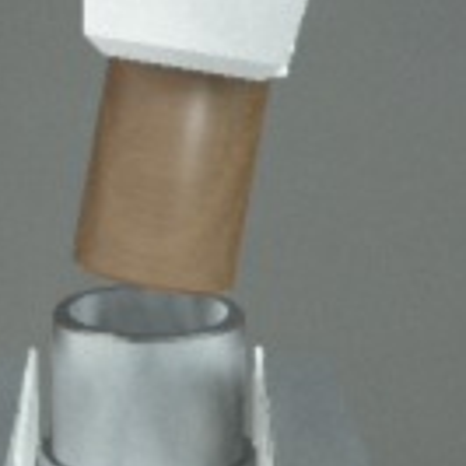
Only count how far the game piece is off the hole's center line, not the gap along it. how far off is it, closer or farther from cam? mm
closer, 9.0 mm

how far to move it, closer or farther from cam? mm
farther, 9.0 mm

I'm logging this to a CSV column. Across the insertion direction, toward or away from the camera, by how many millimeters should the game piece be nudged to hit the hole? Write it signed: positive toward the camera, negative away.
-9.0

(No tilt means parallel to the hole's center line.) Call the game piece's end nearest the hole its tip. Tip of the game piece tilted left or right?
Left

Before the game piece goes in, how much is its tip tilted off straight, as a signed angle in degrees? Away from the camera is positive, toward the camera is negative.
-7°

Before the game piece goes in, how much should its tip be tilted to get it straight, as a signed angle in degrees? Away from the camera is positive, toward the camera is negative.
+7°

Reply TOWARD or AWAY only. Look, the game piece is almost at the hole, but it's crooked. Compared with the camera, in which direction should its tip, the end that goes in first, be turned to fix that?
AWAY
